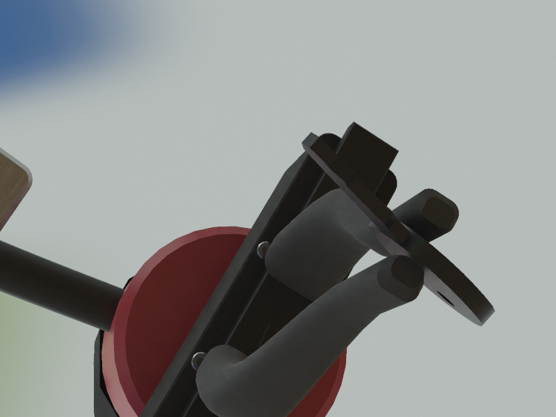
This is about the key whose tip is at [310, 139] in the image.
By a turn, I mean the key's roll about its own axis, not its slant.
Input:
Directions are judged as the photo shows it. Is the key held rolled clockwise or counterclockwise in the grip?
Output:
clockwise
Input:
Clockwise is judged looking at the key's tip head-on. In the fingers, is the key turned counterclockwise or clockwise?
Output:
clockwise
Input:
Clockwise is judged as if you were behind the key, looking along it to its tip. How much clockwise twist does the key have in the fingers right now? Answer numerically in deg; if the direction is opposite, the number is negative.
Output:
-20
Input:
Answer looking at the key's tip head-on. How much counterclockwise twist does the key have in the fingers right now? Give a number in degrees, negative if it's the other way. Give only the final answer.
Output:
-20
